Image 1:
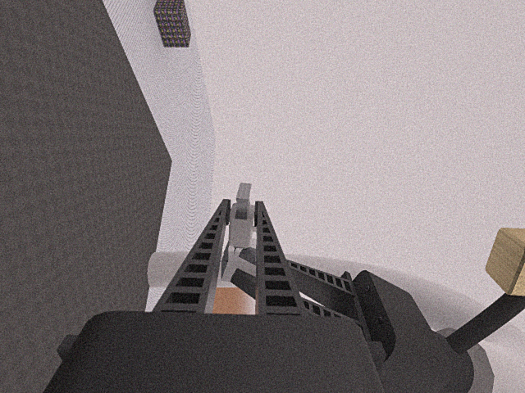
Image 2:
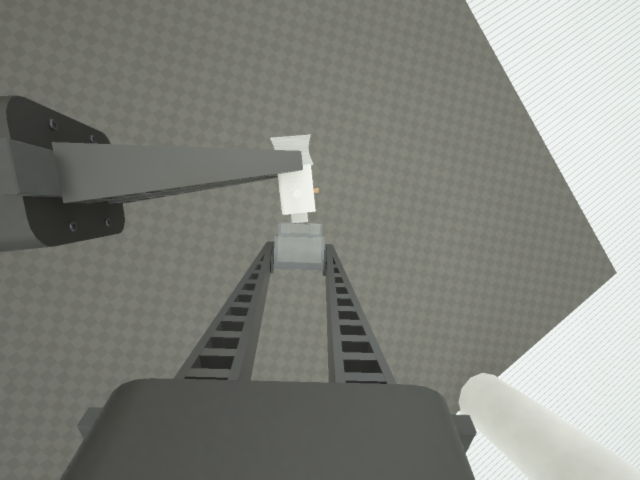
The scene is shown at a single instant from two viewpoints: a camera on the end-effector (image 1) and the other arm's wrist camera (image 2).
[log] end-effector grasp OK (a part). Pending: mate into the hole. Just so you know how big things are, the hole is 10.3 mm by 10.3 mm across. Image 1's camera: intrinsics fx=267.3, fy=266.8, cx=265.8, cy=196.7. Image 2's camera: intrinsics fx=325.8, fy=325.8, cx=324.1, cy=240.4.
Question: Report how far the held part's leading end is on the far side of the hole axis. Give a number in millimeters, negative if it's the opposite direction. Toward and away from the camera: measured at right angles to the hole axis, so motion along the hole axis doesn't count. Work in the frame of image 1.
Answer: 0
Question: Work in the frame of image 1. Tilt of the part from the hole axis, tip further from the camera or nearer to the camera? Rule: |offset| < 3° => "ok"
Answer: Further
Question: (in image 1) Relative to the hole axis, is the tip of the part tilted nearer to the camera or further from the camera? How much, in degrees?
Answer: Further, 9°
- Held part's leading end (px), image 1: [240, 244]
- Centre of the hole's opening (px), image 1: [242, 245]
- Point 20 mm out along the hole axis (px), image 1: [242, 221]
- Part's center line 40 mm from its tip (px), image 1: [243, 198]
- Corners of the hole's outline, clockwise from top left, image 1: [236, 241], [249, 242], [247, 249], [234, 248]
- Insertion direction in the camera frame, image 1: [-0.06, 0.93, 0.36]
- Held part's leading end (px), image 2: [299, 221]
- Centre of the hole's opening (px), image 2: [300, 223]
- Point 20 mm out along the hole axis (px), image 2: [301, 187]
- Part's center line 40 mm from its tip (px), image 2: [291, 149]
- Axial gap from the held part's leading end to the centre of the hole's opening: 1 mm
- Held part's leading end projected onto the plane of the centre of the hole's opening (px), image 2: [299, 223]
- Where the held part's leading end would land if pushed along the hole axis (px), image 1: [240, 245]
